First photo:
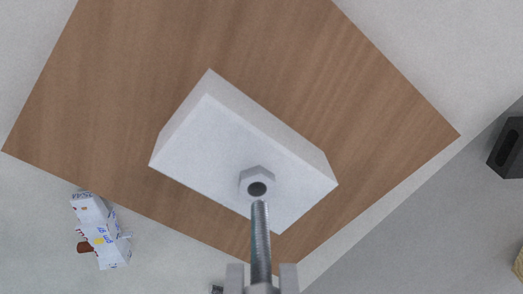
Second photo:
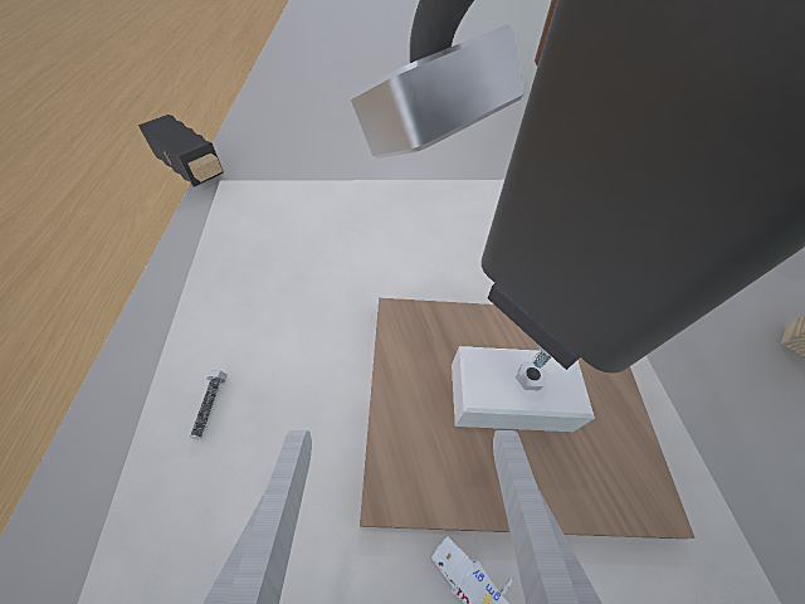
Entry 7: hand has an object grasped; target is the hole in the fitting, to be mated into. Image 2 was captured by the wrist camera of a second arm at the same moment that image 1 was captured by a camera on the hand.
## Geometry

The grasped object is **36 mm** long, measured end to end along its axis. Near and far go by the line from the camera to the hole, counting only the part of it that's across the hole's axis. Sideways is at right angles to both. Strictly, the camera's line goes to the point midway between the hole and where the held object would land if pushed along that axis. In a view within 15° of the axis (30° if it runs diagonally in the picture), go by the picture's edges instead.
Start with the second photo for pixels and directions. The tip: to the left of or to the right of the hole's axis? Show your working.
Tip at [537, 362], hole at [533, 373]
Gap along the axis ≈ 10.1 mm
Pushed straight in, it lands at [530, 371]
Its miss has a component of 3.9 px left
Scale that way ≈ 2.15 px/mm
Offset = 3.9 / 2.15 = 1.8 mm
Answer: left
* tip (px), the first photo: [259, 204]
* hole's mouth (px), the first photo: [257, 189]
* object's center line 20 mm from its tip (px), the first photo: [260, 254]
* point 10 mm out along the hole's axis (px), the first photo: [259, 208]
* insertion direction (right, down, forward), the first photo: [-0.09, -0.55, 0.83]
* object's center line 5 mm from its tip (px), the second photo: [541, 358]
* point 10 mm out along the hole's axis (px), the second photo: [540, 365]
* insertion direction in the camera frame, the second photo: [-0.06, 0.58, 0.81]
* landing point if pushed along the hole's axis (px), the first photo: [257, 185]
